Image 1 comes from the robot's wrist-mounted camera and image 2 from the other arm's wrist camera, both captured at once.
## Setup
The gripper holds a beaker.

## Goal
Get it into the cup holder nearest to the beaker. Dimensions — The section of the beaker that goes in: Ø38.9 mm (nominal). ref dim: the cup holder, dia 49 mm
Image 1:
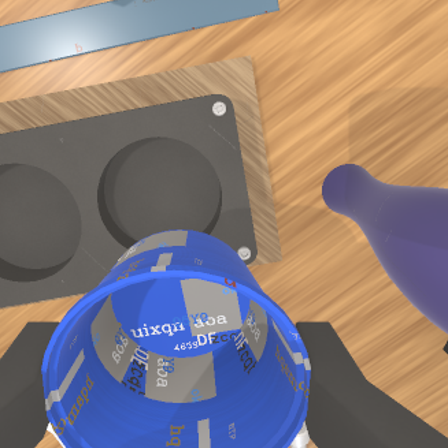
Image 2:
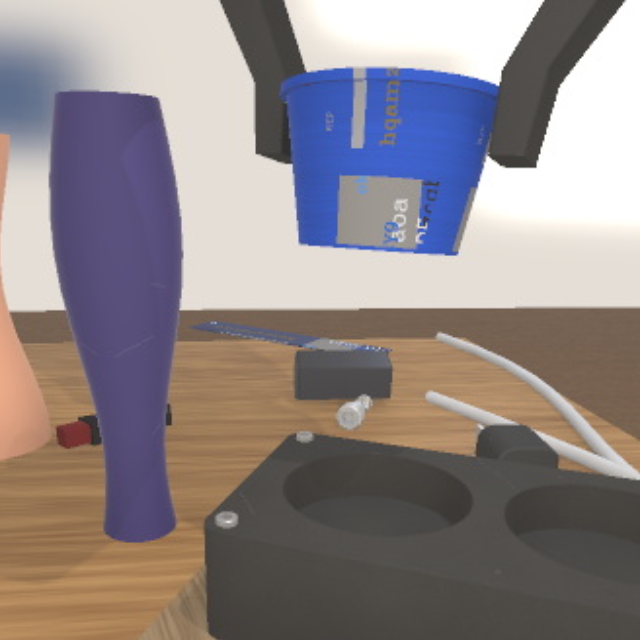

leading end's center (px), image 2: x=377, y=249
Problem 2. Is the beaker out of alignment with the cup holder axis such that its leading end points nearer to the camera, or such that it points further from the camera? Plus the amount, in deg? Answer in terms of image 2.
5° nearer
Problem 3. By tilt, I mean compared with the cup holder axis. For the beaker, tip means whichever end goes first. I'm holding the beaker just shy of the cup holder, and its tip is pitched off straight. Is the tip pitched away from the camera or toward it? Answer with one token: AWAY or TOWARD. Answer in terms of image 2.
TOWARD
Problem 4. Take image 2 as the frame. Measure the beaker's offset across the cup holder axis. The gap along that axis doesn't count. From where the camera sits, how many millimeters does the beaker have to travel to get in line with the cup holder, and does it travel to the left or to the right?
4 mm, to the right
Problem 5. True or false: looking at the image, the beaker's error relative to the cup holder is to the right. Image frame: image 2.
False
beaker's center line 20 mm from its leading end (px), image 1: x=178, y=345
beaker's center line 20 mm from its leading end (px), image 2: x=386, y=161
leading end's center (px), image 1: x=180, y=296
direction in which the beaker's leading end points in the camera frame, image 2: [-0.07, 0.94, 0.32]
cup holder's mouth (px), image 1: x=159, y=199
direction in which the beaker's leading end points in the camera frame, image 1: [0.00, -0.27, 0.96]
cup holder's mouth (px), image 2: x=376, y=489
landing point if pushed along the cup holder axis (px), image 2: x=362, y=465
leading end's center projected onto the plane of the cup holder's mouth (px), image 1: x=184, y=230
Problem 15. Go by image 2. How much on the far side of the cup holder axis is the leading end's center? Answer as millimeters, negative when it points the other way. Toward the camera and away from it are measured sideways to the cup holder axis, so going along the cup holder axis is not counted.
+16
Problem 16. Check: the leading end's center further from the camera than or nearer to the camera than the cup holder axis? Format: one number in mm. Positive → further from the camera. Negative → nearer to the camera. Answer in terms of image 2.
+16
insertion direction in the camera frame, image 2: [-0.02, 0.92, 0.40]
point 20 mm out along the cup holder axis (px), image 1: x=155, y=212
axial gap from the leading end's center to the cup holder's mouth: 58 mm
